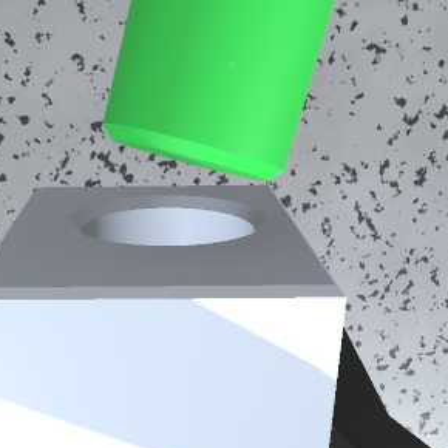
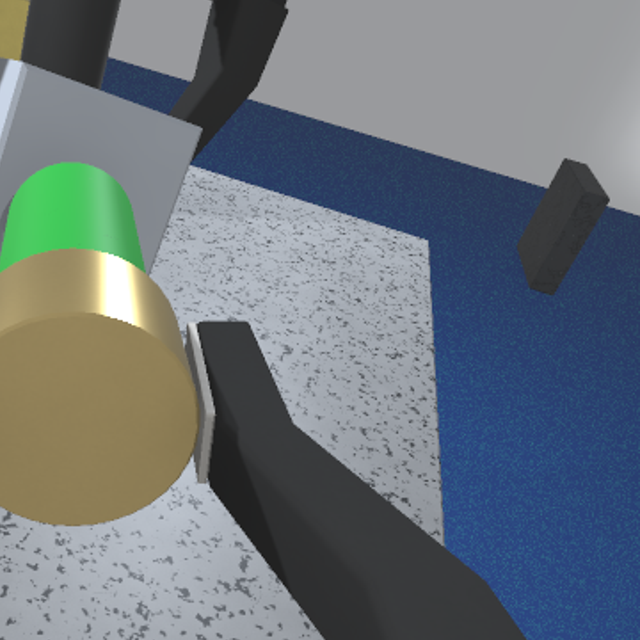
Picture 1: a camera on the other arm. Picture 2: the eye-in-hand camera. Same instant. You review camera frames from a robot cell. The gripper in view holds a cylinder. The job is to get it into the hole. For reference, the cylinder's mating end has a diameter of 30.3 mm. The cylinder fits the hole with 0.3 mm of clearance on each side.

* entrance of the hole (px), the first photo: (167, 217)
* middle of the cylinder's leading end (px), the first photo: (189, 160)
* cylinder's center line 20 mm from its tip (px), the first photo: (223, 31)
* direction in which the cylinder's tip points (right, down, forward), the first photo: [-0.25, 0.94, 0.24]
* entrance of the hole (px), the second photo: (62, 240)
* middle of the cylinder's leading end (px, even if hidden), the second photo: (70, 222)
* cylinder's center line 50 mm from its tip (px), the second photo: (71, 309)
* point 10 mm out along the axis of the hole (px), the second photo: (74, 249)
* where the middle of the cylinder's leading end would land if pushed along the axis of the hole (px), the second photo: (57, 213)
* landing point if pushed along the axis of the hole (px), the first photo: (188, 226)
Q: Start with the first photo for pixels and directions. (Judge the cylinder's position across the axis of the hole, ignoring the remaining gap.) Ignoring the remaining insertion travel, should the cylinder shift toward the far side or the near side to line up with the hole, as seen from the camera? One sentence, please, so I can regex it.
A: It should shift toward the far side.
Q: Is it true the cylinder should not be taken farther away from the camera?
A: No
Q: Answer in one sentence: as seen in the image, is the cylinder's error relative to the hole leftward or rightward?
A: Its error is rightward.
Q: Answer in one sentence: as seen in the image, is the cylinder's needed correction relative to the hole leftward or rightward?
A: Its needed correction is leftward.
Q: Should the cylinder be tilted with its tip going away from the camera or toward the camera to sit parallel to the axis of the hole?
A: away
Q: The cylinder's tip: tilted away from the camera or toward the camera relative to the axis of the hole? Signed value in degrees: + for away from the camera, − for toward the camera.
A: -12
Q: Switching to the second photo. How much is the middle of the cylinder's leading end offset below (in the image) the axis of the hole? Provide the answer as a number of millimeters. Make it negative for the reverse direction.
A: -7.0
